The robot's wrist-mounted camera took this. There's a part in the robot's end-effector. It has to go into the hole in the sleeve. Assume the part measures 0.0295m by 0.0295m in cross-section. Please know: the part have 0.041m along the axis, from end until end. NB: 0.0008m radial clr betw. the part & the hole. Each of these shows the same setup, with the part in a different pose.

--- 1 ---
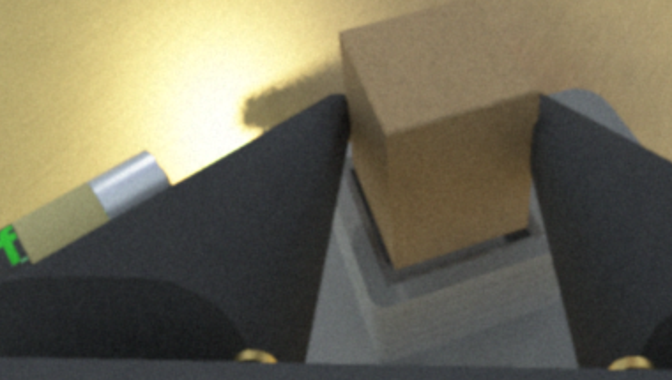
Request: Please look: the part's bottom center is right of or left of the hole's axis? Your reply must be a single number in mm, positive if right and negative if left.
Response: 0
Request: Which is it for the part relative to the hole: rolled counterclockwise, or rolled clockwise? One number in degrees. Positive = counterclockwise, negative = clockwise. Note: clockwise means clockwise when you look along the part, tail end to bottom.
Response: 0.0
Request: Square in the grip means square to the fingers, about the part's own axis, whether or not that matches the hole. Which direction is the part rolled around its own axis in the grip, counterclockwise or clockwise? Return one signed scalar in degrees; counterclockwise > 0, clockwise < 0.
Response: 20.9
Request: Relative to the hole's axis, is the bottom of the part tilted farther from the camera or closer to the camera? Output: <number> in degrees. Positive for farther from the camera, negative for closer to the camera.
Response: 0.4
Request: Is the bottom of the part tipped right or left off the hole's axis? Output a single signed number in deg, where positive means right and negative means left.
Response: -0.1
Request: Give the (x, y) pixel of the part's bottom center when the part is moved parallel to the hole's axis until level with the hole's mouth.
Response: (436, 195)
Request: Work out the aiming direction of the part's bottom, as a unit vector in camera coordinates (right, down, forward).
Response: [0.07, 0.79, 0.61]

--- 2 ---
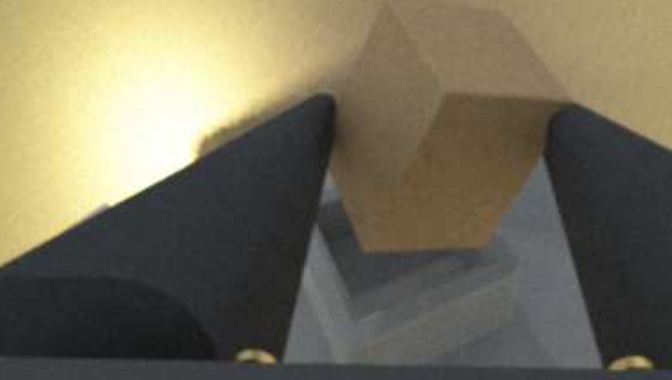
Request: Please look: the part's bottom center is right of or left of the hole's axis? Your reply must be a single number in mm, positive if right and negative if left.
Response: 1
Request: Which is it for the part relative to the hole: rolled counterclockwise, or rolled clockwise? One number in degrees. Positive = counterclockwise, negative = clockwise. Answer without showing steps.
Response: -4.2
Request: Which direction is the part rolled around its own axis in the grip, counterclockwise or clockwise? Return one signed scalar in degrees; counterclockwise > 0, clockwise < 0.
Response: 25.2
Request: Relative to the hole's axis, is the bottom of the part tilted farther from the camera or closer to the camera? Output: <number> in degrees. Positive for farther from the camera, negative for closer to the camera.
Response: -10.0
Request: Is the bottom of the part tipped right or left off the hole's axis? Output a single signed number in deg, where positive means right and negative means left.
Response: -24.3
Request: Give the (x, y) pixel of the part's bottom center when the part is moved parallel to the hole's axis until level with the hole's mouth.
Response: (401, 242)
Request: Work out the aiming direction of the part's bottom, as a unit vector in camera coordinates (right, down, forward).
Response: [-0.36, 0.82, 0.44]

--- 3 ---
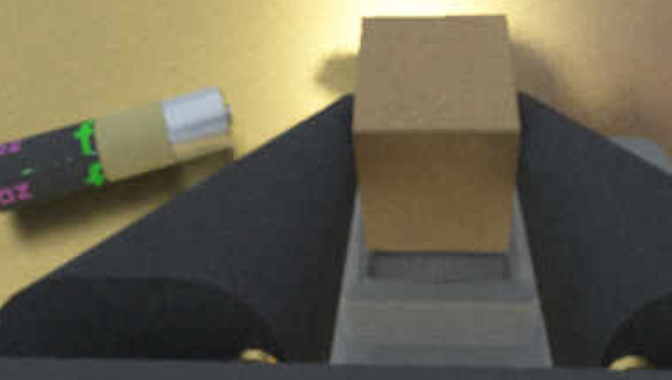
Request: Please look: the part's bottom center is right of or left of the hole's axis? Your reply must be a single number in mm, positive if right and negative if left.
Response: 0
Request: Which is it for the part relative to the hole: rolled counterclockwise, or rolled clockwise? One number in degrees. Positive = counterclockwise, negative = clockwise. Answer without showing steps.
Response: 0.0
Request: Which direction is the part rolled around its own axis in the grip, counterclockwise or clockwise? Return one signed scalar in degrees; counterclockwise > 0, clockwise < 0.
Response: 0.0
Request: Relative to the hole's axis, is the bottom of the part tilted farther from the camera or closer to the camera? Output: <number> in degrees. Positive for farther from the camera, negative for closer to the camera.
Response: 0.0
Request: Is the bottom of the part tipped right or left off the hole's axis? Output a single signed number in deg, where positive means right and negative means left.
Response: -0.4
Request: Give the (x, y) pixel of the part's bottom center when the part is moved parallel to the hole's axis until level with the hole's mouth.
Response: (436, 211)
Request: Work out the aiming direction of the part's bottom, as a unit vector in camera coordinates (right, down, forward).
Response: [0.07, 0.74, 0.67]

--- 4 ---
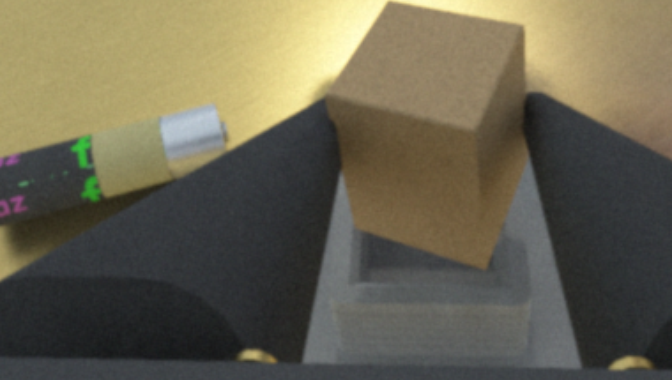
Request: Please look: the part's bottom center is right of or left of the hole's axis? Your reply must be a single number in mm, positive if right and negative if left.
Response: 3
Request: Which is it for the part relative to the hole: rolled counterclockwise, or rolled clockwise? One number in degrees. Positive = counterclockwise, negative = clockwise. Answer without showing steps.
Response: -22.2
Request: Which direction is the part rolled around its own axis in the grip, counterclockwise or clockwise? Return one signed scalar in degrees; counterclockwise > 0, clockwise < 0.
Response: -22.2
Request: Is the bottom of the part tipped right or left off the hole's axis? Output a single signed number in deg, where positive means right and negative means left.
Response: 3.9
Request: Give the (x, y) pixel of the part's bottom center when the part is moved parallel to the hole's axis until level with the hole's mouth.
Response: (443, 225)
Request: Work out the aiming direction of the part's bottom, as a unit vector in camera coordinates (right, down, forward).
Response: [0.14, 0.79, 0.60]

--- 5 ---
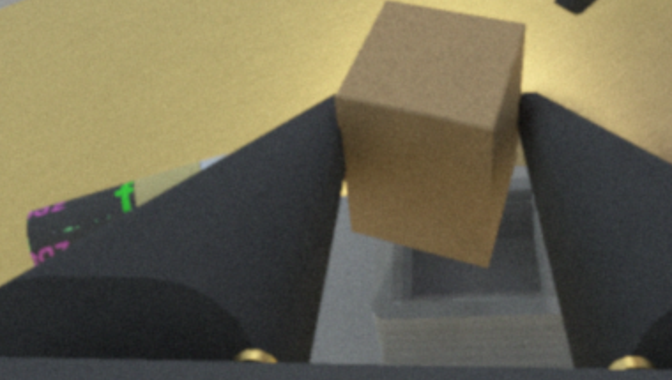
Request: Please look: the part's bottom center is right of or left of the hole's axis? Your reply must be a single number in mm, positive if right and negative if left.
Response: -6
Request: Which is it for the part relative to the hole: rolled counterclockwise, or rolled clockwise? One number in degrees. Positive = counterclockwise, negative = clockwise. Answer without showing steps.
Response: -16.7
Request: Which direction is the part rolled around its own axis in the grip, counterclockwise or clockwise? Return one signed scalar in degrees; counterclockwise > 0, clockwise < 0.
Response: -16.7
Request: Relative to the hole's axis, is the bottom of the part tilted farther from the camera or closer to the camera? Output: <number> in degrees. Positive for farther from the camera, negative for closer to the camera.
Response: 7.6
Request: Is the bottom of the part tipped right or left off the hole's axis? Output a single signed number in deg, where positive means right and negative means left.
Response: -4.2
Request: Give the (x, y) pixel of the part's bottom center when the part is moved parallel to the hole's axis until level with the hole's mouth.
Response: (442, 237)
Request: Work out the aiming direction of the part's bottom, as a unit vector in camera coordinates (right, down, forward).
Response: [0.07, 0.80, 0.60]

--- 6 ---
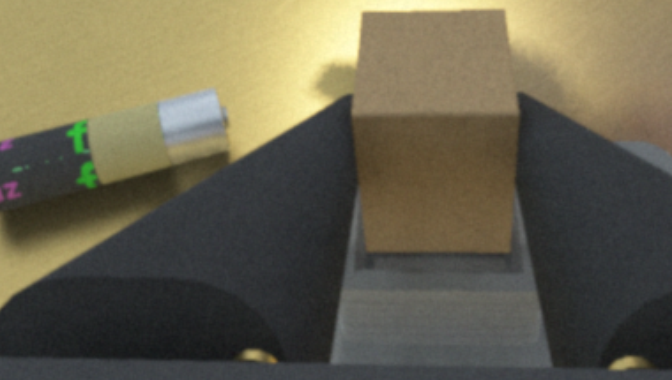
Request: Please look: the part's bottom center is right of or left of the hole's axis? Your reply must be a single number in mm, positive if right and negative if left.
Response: 0
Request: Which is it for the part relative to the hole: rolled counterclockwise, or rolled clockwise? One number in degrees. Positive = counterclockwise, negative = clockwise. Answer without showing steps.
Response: 0.0
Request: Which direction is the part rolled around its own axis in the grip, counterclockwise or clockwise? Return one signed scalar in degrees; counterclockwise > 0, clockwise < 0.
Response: 0.0
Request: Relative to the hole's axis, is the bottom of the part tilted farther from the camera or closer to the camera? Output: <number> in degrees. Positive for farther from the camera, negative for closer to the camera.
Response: 0.0
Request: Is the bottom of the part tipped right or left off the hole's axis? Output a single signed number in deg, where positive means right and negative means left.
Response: 0.0
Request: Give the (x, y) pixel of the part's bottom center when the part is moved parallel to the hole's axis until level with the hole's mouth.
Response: (436, 202)
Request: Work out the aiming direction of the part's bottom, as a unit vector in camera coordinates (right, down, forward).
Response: [0.07, 0.80, 0.60]

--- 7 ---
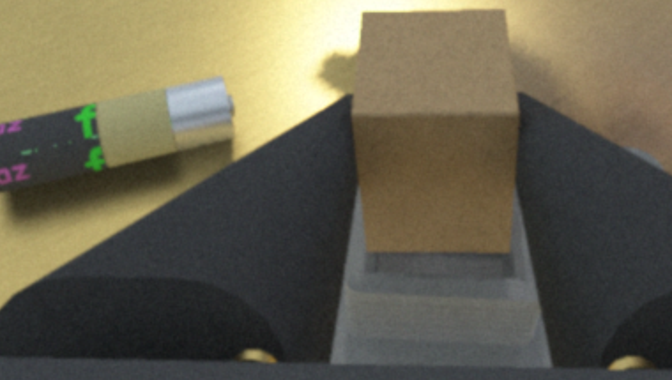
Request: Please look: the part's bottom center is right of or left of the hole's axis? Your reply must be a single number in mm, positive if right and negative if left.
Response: -2
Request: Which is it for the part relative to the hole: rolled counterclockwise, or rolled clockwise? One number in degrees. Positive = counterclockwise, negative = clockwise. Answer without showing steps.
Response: 0.0
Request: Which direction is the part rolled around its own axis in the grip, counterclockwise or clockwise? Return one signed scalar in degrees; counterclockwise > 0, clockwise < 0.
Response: 0.0
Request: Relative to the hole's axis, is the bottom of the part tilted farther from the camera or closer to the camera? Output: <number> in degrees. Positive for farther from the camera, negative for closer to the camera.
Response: -3.4
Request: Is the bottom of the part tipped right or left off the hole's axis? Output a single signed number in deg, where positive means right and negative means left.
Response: 4.5
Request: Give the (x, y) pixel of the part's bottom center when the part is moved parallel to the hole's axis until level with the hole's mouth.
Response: (433, 220)
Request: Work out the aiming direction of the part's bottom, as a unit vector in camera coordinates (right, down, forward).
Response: [0.07, 0.80, 0.60]

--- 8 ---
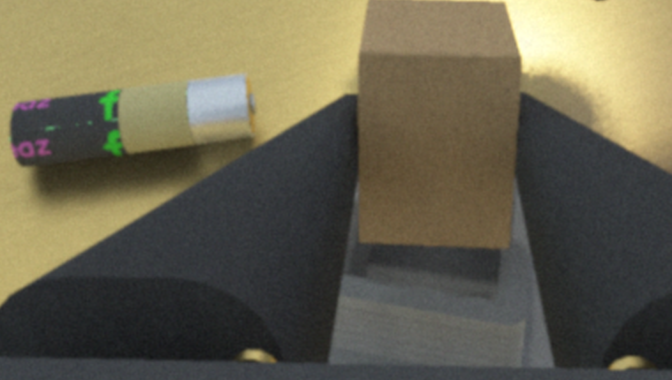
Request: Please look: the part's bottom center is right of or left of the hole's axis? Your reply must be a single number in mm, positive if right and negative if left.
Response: 0
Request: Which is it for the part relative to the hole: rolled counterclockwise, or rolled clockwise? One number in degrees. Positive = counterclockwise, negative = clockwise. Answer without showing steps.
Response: 10.0
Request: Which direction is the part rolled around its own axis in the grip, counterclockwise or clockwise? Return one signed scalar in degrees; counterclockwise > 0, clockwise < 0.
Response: 0.5
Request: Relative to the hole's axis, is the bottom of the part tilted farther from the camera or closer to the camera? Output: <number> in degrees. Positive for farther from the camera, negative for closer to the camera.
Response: -18.6
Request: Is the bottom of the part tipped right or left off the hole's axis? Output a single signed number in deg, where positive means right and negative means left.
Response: -2.8
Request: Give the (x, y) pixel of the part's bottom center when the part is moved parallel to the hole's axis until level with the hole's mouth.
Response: (432, 220)
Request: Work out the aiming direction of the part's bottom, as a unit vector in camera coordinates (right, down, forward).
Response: [0.00, 0.95, 0.32]
